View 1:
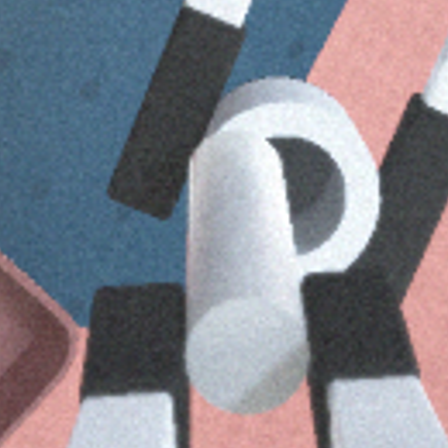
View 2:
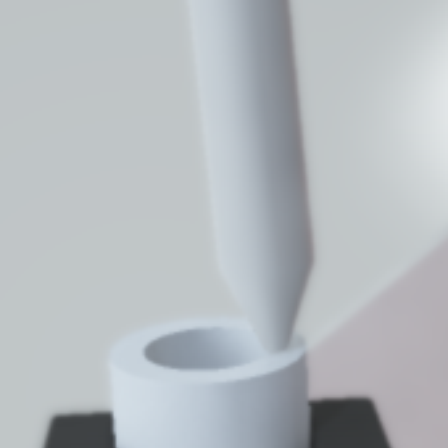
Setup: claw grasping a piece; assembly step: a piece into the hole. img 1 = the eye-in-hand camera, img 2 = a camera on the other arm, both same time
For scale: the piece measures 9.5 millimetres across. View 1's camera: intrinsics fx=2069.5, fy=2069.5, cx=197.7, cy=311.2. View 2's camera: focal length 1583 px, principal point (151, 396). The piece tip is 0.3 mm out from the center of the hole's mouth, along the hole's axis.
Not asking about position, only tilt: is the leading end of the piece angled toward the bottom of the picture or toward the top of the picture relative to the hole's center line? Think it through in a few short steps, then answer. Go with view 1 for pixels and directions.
Leading end at (233, 154)
50 mm back along its center line: (244, 306)
If it were straight, that would be at (238, 232)
The difference has a component of 75.7 px toward the bottom of the picture
At about 12.14 px/mm, that's 75.7 / 12.14 = 6.2 mm
Its back end leans asin(6.2 / 50) = 7° that way, so its leading end points toward the top of the picture
Answer: up

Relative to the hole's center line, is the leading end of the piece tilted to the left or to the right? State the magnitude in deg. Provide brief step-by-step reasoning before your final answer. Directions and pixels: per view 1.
Leading end at (233, 154)
50 mm back along its center line: (244, 306)
If it were straight, that would be at (238, 232)
The difference has a component of 6.2 px to the right
At about 12.34 px/mm, that's 6.2 / 12.34 = 0.5 mm
Its back end leans asin(0.5 / 50) = 1° that way, so its leading end points to the left
Answer: 1° left

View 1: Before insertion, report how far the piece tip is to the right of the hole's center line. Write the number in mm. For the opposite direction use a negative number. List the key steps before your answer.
Leading end at (233, 154), hole at (285, 197)
Gap along the axis ≈ 0.3 mm
Pushed straight in, it lands at (233, 153)
Its miss has a component of 52.0 px to the left
Scale that way ≈ 9.55 px/mm
Offset = 52.0 / 9.55 = 5.4 mm
Answer: -5.4

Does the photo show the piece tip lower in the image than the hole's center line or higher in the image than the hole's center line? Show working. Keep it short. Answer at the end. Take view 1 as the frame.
Leading end at (233, 154), hole at (285, 197)
Gap along the axis ≈ 0.3 mm
Pushed straight in, it lands at (233, 153)
Its miss has a component of 43.4 px toward the top of the picture
Scale that way ≈ 9.48 px/mm
Offset = 43.4 / 9.48 = 4.6 mm
Answer: higher
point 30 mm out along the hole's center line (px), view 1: (295, 245)
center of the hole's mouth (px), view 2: (207, 348)
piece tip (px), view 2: (276, 348)
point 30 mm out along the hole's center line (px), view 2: (190, 46)
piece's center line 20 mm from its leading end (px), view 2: (254, 146)
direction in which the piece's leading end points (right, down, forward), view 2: [0.12, 0.96, 0.25]
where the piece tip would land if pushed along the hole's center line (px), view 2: (276, 351)

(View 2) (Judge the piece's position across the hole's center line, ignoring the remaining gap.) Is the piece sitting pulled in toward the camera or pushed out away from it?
Pulled in toward the camera, 2.0 mm.

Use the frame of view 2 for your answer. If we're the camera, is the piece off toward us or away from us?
toward us
